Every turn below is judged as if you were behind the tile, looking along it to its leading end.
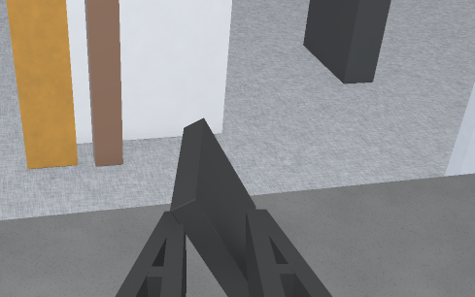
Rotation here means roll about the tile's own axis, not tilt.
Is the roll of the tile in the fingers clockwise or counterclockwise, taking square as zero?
counterclockwise

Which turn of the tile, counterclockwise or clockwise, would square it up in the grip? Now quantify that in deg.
clockwise, 28 degrees
